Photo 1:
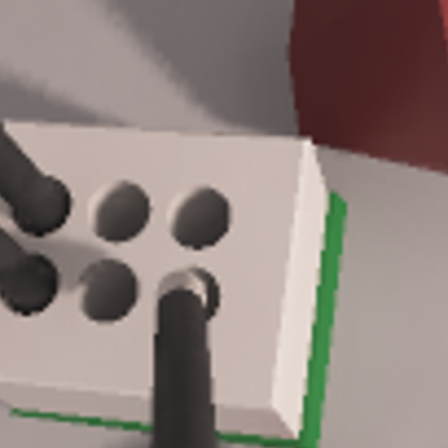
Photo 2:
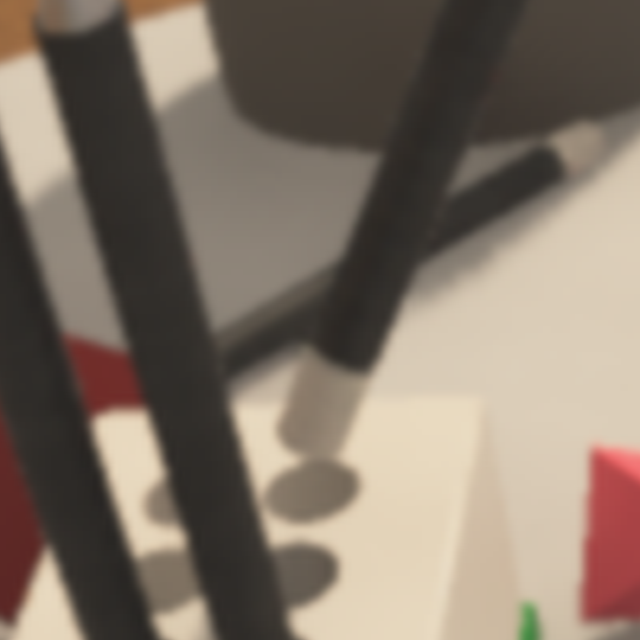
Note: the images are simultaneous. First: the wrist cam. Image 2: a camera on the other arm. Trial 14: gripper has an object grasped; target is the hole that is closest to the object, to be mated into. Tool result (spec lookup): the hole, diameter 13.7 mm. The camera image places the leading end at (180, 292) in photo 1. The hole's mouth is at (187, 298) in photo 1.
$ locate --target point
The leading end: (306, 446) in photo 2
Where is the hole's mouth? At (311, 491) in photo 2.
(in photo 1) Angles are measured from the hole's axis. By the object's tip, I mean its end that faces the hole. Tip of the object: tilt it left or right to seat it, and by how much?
Right by 10°
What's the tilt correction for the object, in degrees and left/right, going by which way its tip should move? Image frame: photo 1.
10° right
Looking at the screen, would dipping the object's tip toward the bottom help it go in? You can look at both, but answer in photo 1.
Yes
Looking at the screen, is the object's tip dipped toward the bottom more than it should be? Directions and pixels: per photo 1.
No
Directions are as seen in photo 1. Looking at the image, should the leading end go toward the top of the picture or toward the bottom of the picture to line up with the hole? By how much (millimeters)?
Up, 1 mm
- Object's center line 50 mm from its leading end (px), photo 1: (182, 370)
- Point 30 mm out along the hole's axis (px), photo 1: (157, 259)
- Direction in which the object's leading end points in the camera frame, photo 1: [0.01, -0.30, 0.96]
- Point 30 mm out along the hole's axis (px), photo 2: (267, 310)
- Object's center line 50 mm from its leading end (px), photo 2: (440, 112)
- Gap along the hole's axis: 8 mm
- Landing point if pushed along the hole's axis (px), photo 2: (317, 490)
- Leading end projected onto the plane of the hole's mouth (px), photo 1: (187, 301)
